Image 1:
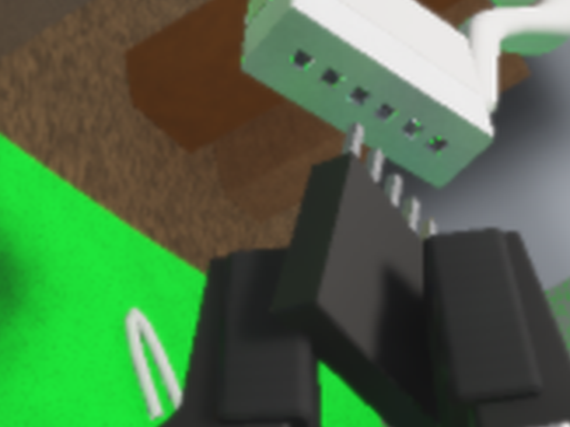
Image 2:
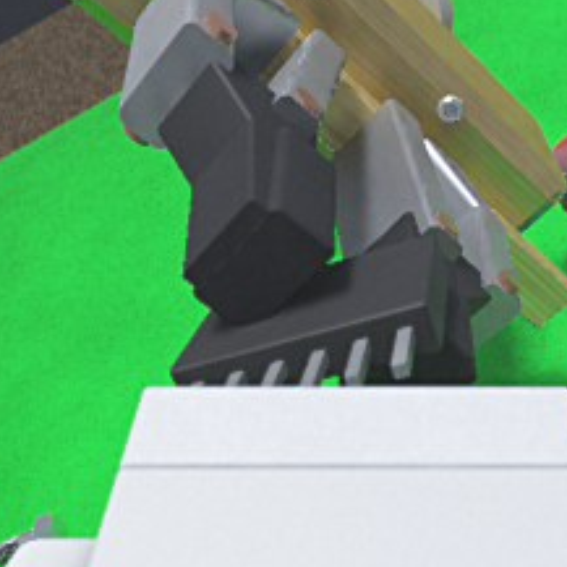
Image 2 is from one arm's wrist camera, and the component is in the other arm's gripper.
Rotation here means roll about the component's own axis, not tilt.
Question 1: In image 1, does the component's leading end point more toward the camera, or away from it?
away
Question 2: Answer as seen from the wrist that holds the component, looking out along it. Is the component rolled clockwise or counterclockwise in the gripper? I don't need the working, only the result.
counterclockwise
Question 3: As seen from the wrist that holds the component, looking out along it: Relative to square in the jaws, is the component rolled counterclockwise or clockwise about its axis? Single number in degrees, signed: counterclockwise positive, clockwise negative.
28
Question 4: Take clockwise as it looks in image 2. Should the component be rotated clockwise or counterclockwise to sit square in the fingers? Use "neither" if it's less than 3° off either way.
counterclockwise
